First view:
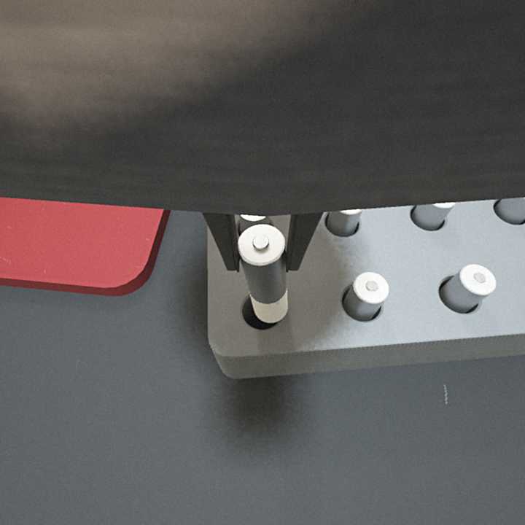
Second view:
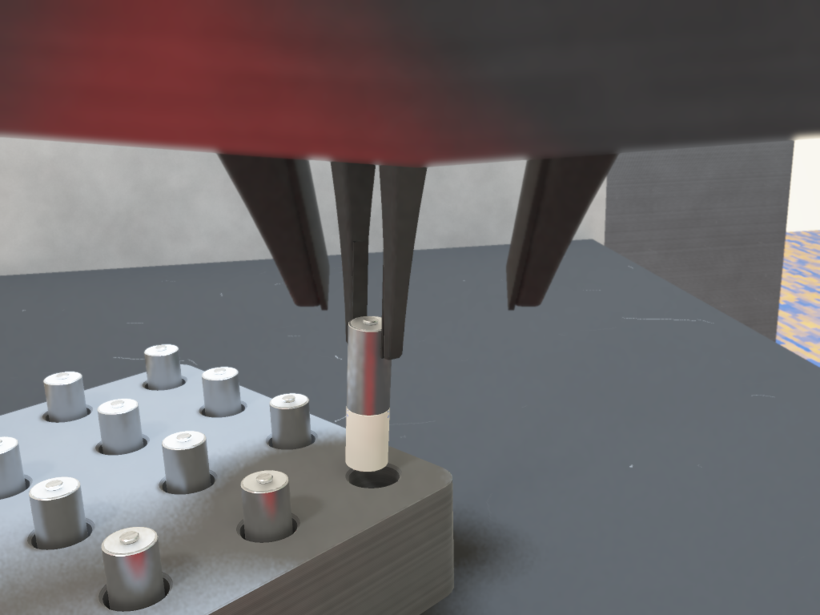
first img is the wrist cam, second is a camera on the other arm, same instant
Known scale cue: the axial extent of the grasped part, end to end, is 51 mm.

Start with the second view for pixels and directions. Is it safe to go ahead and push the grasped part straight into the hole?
Not yet. Tilt the grasped part's tail end 3.7° to the left and 2.8° away from the viewer, pivoting on its tip. Shift the grasped part 2.2 mm to the right and 3.0 mm toward the viewer. Then slide it straight in.
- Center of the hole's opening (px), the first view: (262, 309)
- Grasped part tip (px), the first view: (270, 307)
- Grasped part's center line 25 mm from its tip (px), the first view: (266, 281)
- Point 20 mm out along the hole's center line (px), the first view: (261, 289)
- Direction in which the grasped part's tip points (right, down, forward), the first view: [0.08, 0.47, 0.88]
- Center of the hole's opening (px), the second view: (373, 474)
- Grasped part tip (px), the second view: (366, 462)
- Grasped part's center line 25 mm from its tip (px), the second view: (368, 394)
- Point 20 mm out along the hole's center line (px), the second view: (371, 419)
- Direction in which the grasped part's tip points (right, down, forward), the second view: [-0.04, 0.95, 0.32]
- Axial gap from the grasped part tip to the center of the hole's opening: 3.3 mm
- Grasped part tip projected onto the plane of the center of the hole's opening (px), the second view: (367, 471)
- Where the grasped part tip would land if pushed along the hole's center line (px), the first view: (270, 310)
